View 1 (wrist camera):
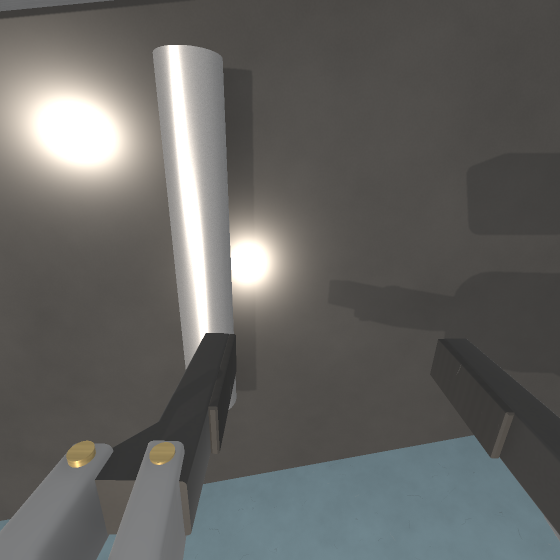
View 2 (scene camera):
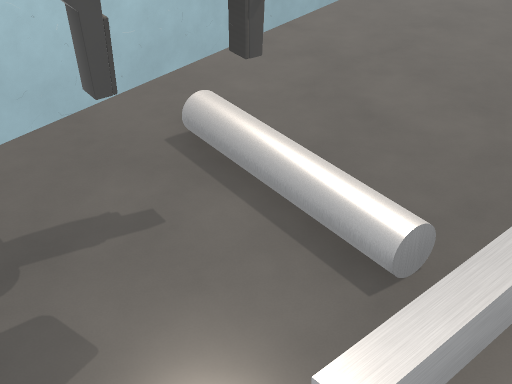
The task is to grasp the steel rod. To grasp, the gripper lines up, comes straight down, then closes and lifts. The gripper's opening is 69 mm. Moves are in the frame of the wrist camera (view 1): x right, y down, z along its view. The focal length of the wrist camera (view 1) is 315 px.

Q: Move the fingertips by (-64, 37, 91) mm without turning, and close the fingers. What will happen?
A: It swings in the fingers, since they grip too far from its center of mass.

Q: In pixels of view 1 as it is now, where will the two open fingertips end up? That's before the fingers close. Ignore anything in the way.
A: (155, 377) and (264, 379)

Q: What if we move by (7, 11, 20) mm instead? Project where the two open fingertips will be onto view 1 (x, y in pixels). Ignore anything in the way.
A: (260, 366) and (426, 370)

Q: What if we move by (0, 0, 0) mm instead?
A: (237, 352) and (434, 356)

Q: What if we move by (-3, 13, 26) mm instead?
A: (237, 369) and (397, 372)

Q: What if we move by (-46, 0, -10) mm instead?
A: (87, 359) and (305, 364)
